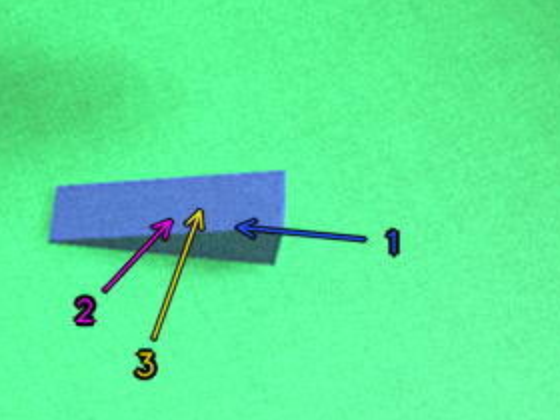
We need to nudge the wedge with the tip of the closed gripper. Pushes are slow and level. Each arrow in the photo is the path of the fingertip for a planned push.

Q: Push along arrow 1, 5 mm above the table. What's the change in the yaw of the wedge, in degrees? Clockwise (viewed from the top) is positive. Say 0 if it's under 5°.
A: 0
